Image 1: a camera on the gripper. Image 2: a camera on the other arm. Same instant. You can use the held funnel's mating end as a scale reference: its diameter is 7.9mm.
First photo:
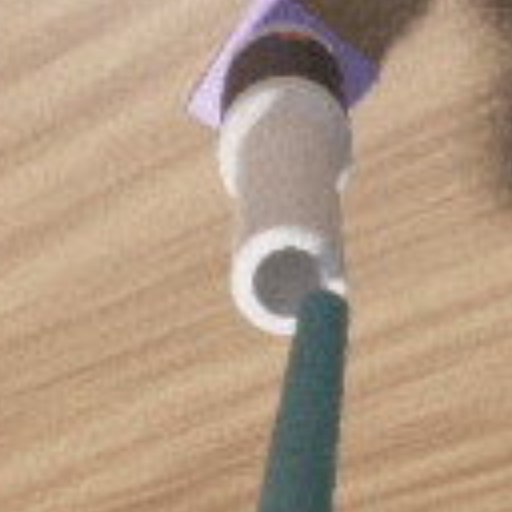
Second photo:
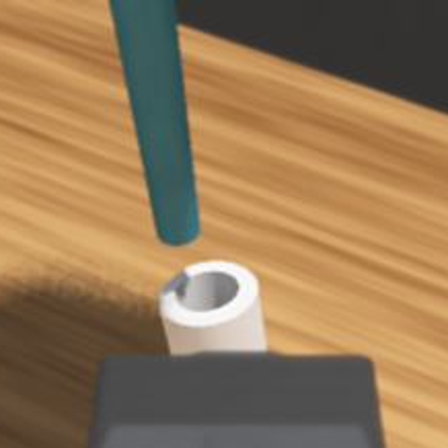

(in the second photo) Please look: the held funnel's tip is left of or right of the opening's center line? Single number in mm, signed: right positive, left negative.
-2.3
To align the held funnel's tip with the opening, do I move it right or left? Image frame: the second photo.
right
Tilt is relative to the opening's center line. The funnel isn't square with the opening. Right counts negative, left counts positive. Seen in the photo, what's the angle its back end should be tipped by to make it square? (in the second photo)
2.5°
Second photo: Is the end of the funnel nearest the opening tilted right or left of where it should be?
left
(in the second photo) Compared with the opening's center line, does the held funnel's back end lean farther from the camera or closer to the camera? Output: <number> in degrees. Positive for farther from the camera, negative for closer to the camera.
-6.1
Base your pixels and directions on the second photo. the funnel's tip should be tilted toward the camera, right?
yes
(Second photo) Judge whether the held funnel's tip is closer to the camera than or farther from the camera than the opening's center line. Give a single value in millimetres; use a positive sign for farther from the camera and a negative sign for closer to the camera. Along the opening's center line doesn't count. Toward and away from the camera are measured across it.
3.4
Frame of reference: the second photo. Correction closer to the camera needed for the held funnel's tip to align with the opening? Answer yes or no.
yes
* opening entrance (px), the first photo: (289, 283)
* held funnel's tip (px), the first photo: (323, 312)
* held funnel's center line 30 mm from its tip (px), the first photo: (300, 469)
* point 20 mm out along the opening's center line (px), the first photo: (292, 375)
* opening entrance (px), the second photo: (207, 291)
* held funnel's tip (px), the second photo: (178, 231)
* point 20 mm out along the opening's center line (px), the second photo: (181, 161)
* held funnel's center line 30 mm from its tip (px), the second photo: (144, 15)
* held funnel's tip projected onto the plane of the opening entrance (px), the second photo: (189, 280)
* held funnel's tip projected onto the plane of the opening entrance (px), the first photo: (321, 276)
